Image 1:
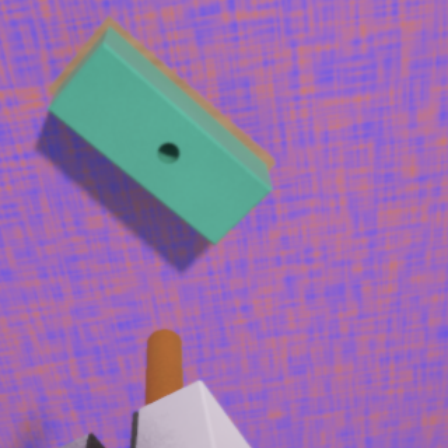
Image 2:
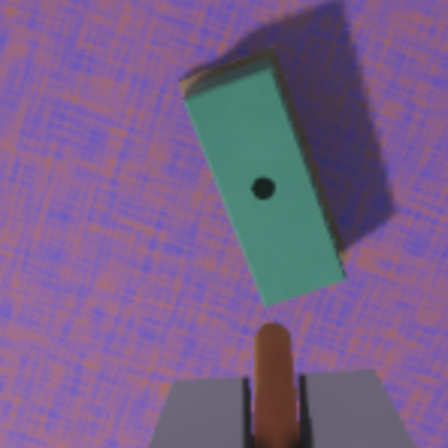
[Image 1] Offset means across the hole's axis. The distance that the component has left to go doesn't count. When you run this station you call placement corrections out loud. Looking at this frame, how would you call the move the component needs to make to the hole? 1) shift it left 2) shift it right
1

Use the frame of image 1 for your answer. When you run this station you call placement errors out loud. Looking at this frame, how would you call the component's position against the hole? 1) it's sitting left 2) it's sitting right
2

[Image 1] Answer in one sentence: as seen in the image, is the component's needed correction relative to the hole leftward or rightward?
Its needed correction is leftward.
